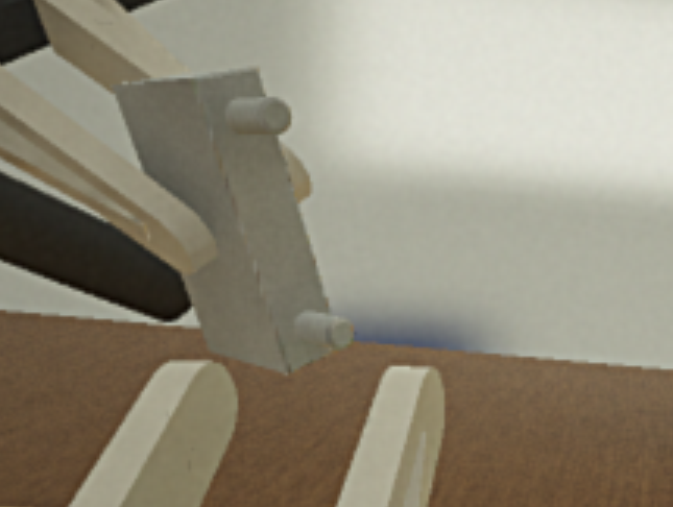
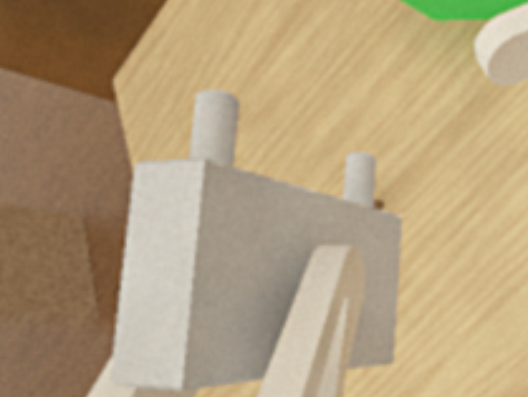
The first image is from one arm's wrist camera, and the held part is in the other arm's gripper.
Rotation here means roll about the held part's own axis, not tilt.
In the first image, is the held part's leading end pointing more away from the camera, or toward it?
toward
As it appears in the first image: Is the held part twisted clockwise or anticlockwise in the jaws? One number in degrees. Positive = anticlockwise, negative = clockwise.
-15.0
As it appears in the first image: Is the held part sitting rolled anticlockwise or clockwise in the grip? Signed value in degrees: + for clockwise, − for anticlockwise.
15.0
